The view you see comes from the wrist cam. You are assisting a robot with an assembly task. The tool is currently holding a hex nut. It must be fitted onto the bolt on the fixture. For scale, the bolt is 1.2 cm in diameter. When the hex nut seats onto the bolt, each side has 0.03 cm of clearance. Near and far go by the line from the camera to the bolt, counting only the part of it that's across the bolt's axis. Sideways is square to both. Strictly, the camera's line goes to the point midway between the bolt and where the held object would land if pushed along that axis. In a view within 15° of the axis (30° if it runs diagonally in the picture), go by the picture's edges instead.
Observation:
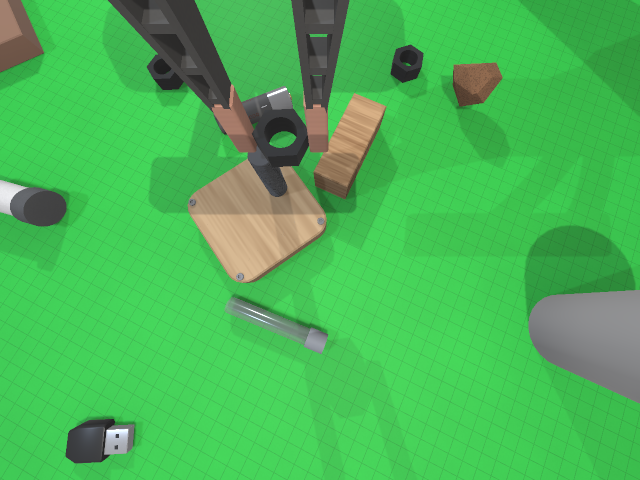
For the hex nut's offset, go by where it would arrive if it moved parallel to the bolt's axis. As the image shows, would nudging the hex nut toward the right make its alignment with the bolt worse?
Yes
